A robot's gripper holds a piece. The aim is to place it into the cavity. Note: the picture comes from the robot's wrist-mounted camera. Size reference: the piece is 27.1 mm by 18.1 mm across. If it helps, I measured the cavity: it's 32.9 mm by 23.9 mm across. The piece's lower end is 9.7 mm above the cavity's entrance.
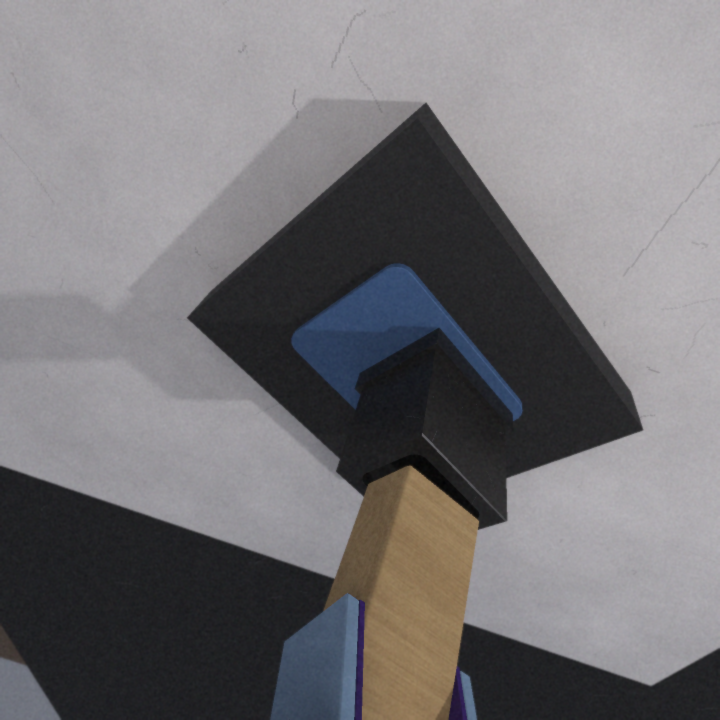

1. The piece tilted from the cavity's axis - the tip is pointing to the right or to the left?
right
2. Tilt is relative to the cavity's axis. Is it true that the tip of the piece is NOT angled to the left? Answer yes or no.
yes
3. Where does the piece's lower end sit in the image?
x=423, y=501
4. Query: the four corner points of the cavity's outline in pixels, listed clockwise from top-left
x=357, y=477, x=418, y=450, x=484, y=517, x=422, y=536
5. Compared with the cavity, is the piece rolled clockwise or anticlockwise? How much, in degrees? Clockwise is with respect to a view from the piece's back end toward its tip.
anticlockwise, 7.8 degrees
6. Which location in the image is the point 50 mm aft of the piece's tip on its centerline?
x=371, y=702
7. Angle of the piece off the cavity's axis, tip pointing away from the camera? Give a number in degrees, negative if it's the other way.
-4.5
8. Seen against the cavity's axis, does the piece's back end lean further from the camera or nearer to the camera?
further
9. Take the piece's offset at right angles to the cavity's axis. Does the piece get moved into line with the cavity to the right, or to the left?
left
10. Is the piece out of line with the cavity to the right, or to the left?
right
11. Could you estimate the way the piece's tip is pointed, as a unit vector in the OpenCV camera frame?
[0.30, -0.64, 0.71]
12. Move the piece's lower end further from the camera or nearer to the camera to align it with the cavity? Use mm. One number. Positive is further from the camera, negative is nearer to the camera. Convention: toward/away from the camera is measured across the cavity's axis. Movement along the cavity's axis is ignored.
10.9
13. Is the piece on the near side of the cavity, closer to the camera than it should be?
Yes
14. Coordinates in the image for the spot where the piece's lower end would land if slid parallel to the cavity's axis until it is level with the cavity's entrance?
x=426, y=474
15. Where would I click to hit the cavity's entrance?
x=420, y=497
